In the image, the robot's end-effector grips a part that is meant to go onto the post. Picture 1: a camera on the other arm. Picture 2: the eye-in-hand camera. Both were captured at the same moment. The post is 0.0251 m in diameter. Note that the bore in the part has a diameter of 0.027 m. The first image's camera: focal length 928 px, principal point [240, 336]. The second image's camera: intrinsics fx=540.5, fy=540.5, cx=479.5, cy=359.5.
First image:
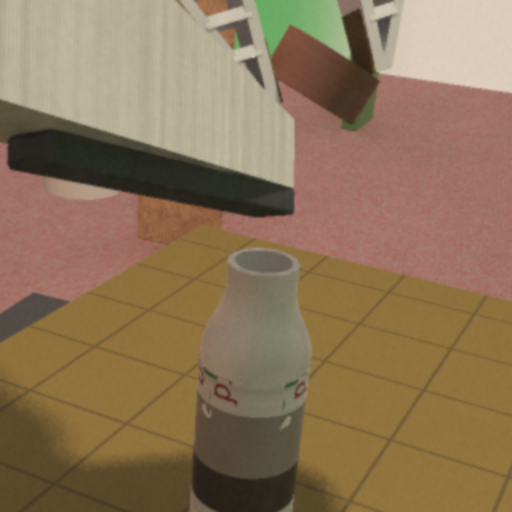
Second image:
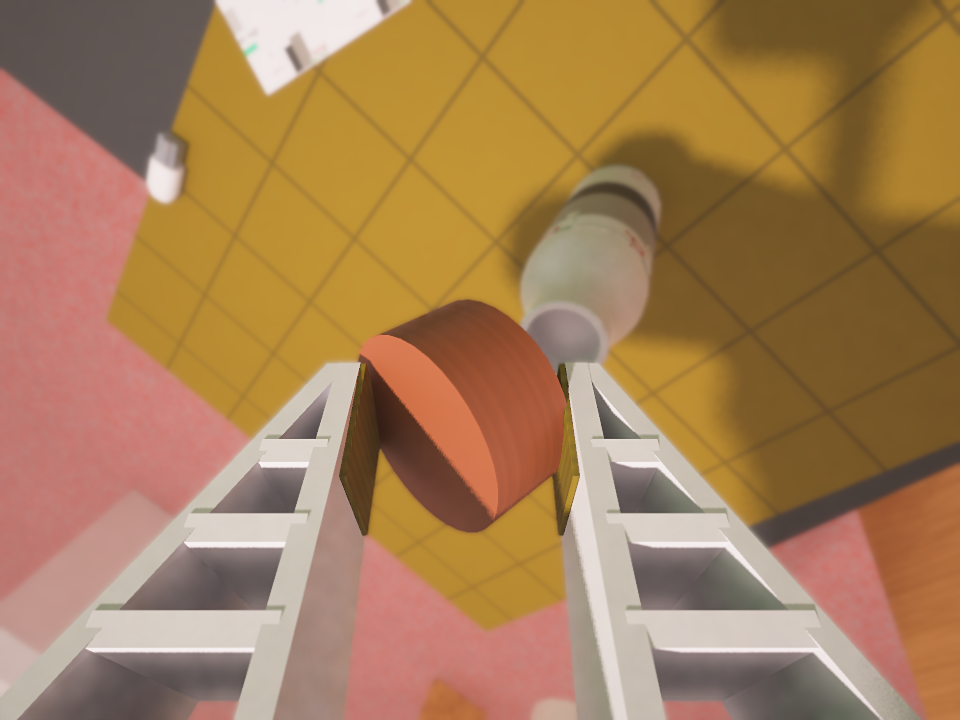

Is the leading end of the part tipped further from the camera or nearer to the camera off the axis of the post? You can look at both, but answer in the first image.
Nearer
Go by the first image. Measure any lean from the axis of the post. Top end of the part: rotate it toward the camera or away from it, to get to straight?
Toward
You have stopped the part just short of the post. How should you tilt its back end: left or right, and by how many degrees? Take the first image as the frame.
Left, 26°
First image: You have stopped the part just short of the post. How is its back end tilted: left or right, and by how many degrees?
Right, 26°
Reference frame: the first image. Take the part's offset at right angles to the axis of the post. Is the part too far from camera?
No
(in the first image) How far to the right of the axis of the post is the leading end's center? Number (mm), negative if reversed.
8.8
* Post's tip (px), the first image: [263, 261]
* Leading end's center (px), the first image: [308, 97]
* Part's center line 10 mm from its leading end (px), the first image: [326, 67]
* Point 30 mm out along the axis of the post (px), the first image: [271, 177]
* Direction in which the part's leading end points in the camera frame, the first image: [-0.51, 0.82, 0.26]
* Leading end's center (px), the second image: [493, 392]
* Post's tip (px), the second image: [562, 343]
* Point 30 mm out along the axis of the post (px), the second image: [536, 407]
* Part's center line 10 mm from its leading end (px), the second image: [444, 422]
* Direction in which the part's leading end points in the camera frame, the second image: [0.72, -0.40, 0.57]
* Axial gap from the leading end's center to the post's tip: 62.1 mm
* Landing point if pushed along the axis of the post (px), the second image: [566, 251]
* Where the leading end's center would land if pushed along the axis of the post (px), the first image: [287, 292]
